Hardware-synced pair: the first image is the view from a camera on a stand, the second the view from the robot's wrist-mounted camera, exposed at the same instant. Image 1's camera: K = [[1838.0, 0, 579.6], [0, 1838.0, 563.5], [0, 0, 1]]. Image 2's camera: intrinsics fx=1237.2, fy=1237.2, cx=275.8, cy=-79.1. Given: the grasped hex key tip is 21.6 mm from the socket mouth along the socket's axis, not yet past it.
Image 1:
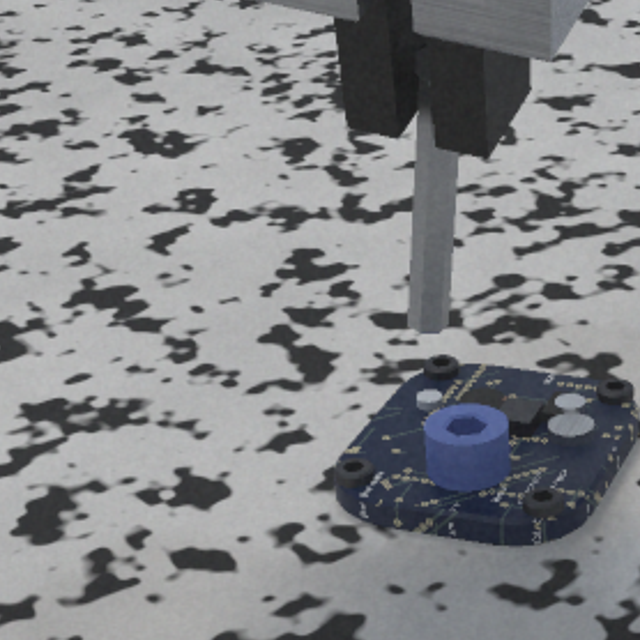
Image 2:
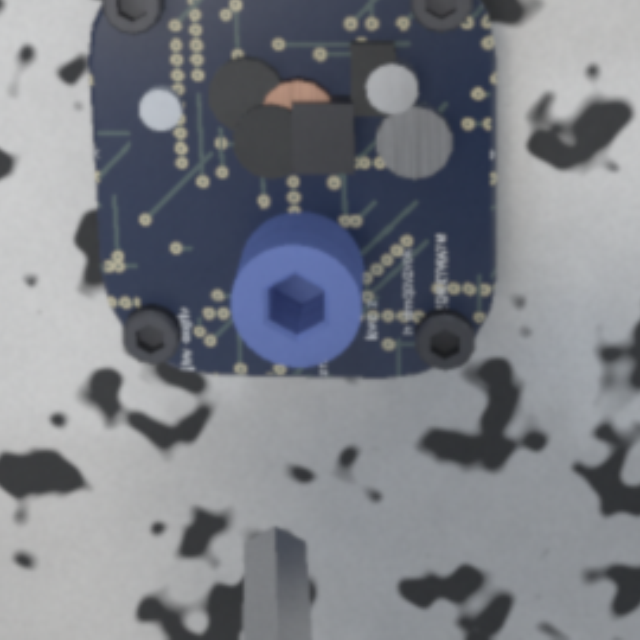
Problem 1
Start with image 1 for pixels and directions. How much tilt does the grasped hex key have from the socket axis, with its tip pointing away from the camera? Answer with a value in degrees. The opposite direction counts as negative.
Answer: 1
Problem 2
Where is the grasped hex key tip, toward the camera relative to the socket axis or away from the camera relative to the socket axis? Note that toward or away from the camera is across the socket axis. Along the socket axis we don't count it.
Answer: toward
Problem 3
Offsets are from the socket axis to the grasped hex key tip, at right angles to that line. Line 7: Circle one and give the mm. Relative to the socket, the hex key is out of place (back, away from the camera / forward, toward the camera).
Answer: Forward, toward the camera, 10 mm
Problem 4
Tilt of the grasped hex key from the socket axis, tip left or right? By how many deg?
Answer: left, 7°
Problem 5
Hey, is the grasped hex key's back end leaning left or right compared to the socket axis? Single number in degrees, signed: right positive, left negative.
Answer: 7
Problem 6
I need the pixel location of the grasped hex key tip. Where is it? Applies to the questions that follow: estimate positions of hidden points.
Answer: [427, 326]
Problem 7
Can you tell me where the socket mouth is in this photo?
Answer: [466, 424]
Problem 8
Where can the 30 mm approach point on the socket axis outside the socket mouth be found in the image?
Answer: [454, 241]
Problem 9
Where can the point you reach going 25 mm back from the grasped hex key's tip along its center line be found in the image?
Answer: [436, 159]
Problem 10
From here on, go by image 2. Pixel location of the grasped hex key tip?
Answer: [275, 555]
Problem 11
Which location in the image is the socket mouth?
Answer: [295, 306]
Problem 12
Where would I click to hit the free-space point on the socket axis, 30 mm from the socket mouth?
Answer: [263, 500]
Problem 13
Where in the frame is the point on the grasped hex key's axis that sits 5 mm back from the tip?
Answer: [276, 596]
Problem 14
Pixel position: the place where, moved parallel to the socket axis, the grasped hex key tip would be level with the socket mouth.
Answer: [296, 408]
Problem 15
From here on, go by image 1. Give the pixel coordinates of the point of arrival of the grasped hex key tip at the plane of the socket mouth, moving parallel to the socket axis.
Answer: [437, 458]
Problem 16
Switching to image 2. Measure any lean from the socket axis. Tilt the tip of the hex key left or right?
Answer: Right
